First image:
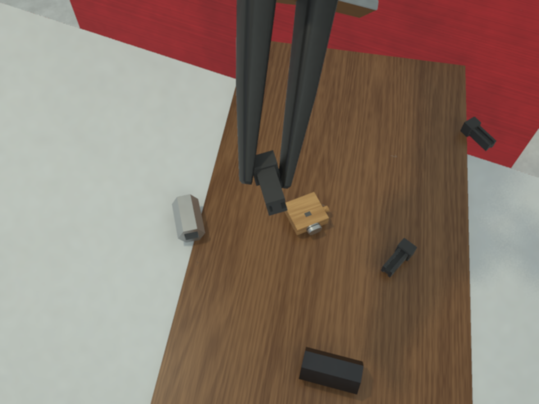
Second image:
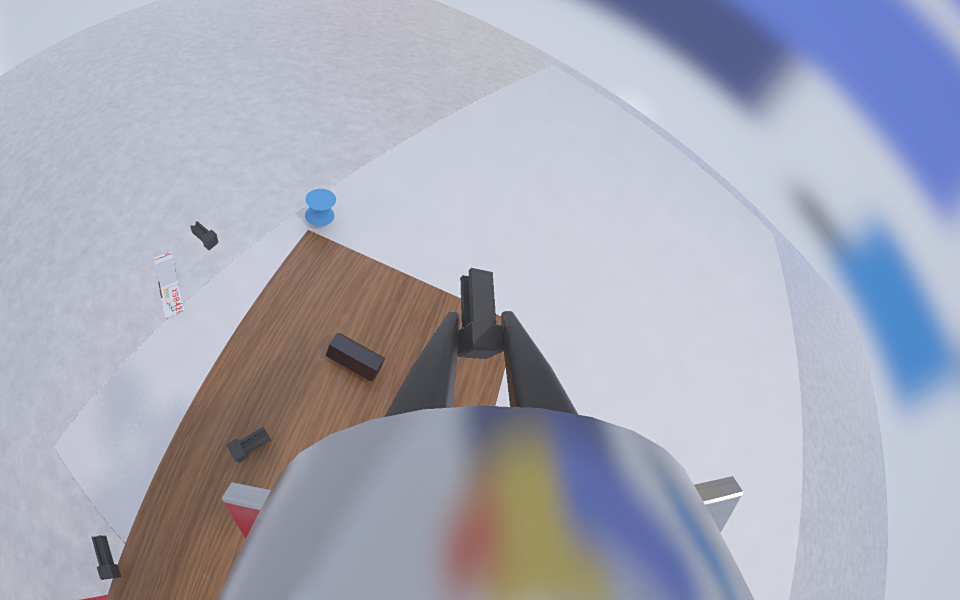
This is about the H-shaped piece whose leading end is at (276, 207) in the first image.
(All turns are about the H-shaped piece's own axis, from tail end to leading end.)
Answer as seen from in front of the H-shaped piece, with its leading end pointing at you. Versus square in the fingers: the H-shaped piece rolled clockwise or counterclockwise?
Counterclockwise
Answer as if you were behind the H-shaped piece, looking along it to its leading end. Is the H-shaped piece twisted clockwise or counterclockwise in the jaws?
Clockwise
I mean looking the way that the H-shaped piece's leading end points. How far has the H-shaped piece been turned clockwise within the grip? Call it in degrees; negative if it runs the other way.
29
